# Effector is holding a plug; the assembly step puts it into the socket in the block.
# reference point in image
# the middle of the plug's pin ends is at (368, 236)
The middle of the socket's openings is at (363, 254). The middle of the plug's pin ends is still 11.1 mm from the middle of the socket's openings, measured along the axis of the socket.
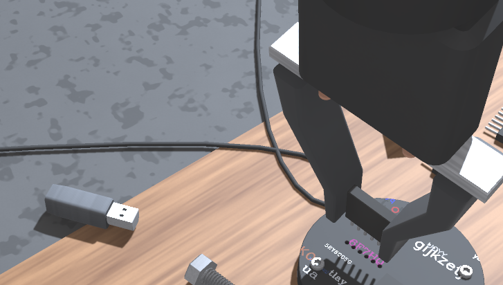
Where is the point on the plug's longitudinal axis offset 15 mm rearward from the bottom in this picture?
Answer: (370, 219)
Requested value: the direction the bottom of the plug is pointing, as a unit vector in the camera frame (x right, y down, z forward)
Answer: [0.05, 0.53, 0.85]
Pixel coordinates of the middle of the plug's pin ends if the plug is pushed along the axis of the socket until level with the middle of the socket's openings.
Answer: (364, 252)
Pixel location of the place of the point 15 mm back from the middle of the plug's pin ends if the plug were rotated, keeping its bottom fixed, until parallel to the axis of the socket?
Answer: (374, 213)
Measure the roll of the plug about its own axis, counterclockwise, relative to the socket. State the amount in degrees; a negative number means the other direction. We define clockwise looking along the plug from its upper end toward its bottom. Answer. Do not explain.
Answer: 0.0
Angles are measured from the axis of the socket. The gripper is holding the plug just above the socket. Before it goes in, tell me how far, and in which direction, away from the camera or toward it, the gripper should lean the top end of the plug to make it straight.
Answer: 11.7 degrees, away from the camera
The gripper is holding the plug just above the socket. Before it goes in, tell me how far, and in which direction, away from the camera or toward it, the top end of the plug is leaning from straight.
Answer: 11.7 degrees, toward the camera
